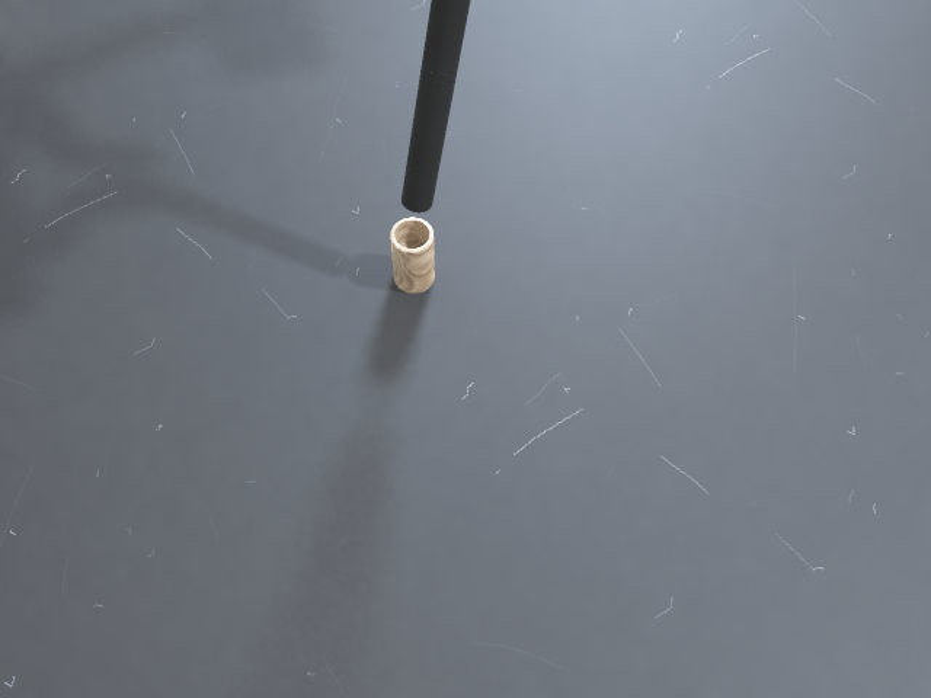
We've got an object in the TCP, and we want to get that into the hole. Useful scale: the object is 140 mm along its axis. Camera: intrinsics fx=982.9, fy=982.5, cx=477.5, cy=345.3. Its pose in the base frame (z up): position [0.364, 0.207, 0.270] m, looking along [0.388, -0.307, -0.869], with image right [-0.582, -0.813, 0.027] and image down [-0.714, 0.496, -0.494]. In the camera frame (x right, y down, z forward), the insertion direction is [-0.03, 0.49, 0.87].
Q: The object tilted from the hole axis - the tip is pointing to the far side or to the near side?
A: Near side

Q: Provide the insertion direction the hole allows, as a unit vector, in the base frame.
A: [0.00, 0.00, -1.00]

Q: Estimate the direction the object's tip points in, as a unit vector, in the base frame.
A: [-0.03, 0.20, -0.98]

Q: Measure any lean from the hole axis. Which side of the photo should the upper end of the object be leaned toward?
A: The left.

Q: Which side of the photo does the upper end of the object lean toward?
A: The right.

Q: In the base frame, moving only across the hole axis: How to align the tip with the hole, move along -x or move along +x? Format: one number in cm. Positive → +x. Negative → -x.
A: 0.12

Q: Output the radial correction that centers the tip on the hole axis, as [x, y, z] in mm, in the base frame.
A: [1.2, 1.6, 0.0]
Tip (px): (416, 201)
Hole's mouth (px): (412, 234)
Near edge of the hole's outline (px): (412, 248)
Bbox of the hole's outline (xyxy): [394, 219, 429, 248]
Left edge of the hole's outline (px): (394, 235)
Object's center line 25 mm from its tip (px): (428, 135)
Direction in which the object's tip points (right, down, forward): [-0.17, 0.61, 0.78]
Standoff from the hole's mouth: 1.64 cm
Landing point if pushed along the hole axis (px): (418, 234)
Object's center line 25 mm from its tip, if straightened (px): (414, 144)
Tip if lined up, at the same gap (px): (410, 201)
